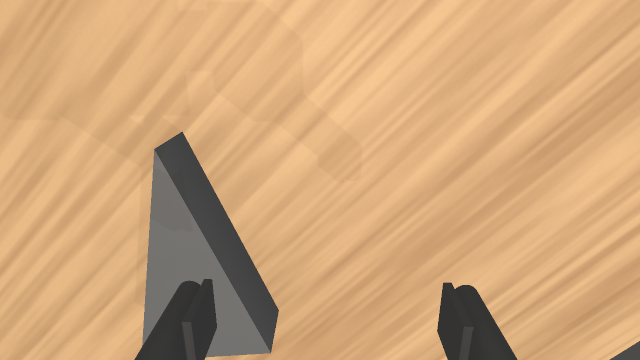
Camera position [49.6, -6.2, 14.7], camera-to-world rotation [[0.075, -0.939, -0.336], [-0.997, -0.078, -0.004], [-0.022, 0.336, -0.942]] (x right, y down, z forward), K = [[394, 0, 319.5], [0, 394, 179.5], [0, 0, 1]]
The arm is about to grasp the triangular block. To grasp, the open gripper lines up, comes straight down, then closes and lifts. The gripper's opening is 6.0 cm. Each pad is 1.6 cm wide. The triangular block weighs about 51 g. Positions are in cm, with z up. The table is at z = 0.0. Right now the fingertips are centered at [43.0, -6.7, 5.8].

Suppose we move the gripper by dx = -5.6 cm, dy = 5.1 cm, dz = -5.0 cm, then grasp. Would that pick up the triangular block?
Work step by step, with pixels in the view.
Open fingertips: [131, 329] and [268, 332]
Their height above the table: 0.9 cm
Way in: a finger hits the triangular block at [265, 346].
Answer: No
